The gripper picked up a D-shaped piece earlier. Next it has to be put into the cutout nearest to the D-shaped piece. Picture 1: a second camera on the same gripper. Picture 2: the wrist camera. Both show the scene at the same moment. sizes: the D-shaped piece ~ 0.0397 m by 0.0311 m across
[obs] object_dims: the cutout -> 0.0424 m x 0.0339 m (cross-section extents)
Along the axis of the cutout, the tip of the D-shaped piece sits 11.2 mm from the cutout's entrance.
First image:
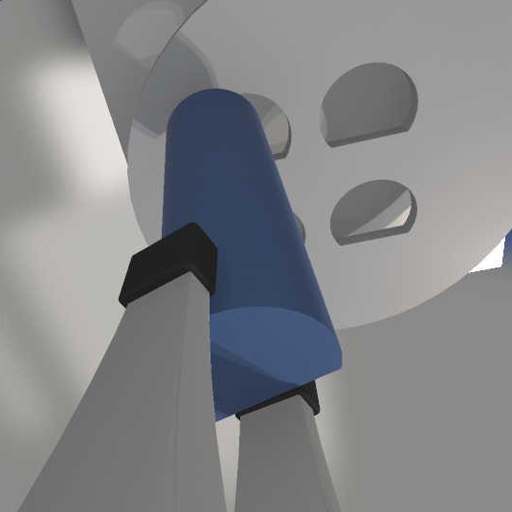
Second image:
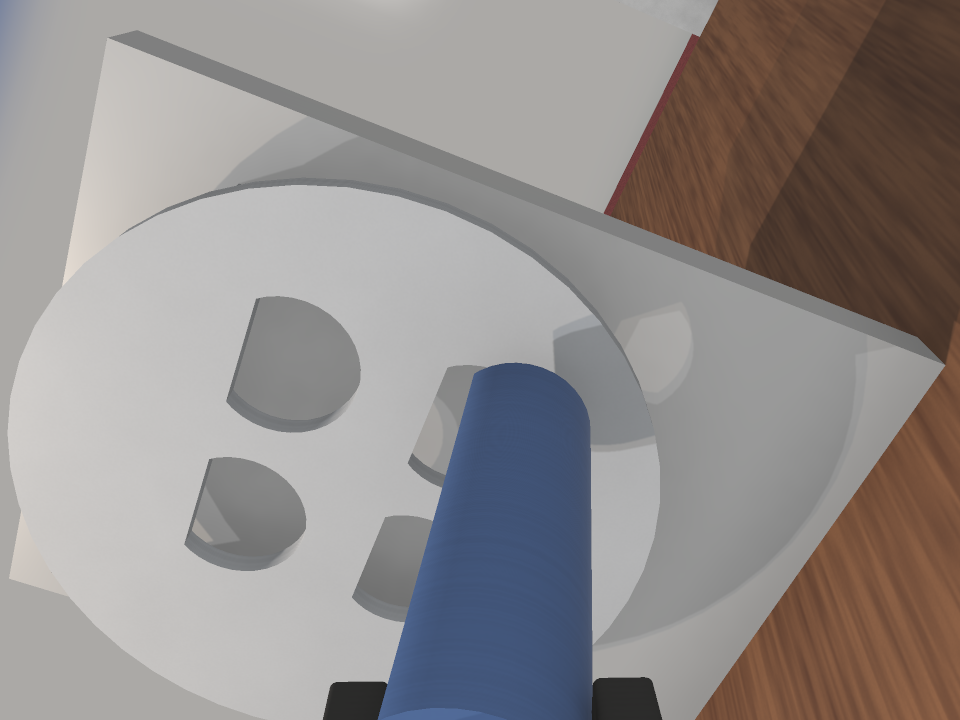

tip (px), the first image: (214, 134)
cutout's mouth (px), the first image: (243, 140)
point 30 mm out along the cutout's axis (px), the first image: (251, 168)
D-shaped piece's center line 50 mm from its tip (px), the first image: (223, 200)
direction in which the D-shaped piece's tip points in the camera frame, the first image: [-0.04, -0.58, 0.81]
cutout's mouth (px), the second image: (468, 431)
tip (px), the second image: (516, 429)
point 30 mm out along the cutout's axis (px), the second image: (463, 491)
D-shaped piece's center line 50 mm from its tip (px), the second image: (499, 539)
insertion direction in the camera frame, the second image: [0.03, -0.44, 0.90]
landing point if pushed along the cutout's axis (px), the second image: (516, 409)
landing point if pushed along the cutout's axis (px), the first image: (212, 125)

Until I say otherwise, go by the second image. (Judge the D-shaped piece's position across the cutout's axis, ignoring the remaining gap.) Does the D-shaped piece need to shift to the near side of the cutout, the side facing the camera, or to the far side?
far

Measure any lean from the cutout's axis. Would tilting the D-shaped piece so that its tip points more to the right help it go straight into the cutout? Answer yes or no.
no

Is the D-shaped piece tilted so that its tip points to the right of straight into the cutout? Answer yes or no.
yes

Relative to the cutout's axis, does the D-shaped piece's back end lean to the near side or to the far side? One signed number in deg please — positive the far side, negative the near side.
-2

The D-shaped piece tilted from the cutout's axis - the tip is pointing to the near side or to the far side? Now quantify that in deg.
far side, 2°

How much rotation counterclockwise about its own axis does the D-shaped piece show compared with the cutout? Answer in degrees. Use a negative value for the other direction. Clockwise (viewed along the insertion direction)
22

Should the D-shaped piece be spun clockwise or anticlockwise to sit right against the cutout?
clockwise
